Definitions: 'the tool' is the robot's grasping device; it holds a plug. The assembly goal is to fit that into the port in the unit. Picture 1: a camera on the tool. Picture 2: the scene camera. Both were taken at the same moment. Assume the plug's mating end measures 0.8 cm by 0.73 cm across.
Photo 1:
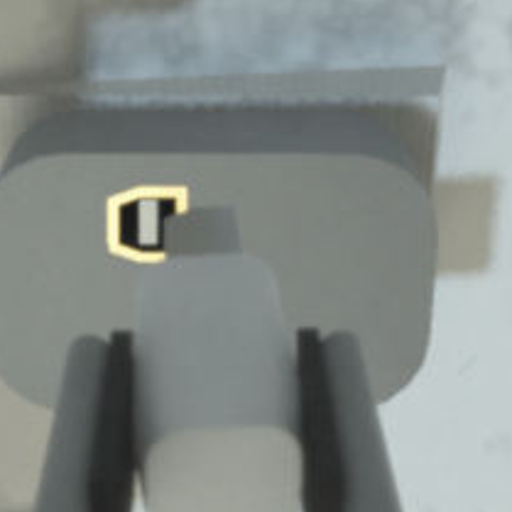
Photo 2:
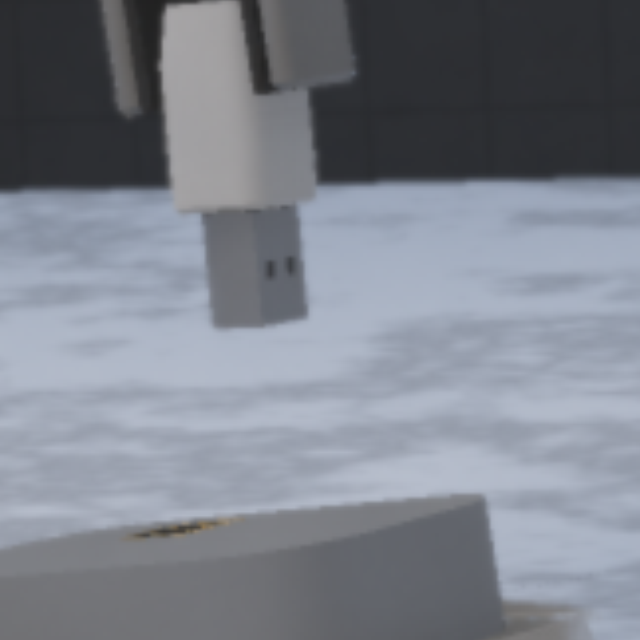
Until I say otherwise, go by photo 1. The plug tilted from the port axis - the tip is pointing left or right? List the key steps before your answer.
Tip at [199, 240]
30 mm back along its center line: [220, 455]
If it were straight, that would be at [195, 463]
The difference has a component of 24.1 px right
At about 13.67 px/mm, that's 24.1 / 13.67 = 1.8 mm
Its back end leans asin(1.8 / 30) = 3° that way, so its tip points left
Answer: Left
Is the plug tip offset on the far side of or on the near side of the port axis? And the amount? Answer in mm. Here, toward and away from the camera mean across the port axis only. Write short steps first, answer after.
Photo 1: tip at [199, 240], port at [147, 224]
Photo 2: tip at [257, 324], port at [177, 529]
Let g be the gap along the axis, d the offset away from photo 1's camera, and s the offset to the right in photo 1
s ≈ 6.0 mm
In photo 1 it looks 1.0 mm out along the axis: 0.52 g + 0.86 d - 0.04 s = 1.0
In photo 2 it looks 19.5 mm out along the axis: 1.0 g - 0.06 d - 0.05 s = 19.5
Solving: g = 19.2 mm, d = -10.2 mm
Answer: Near side, 10.2 mm
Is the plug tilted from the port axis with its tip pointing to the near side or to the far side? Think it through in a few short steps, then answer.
If it were straight, the plug would be seen about 32° from end-on
It's seen about 31° from end-on
Its back end leans 32 - 31 = 1° to the near side, so its tip points to the far side
Answer: Far side
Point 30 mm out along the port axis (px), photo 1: [128, 390]
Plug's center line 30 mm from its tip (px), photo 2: [229, 31]
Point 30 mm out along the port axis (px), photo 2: [131, 238]
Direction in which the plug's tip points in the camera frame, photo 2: [0.10, 0.99, 0.12]
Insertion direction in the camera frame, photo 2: [0.16, 0.98, 0.09]
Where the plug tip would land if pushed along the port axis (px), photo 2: [285, 510]
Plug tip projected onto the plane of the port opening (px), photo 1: [200, 156]
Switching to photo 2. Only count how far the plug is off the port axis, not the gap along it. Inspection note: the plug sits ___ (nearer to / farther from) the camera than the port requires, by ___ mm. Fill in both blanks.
Farther from, 3.5 mm
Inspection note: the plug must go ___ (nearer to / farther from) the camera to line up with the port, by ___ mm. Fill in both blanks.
Nearer to, 3.5 mm
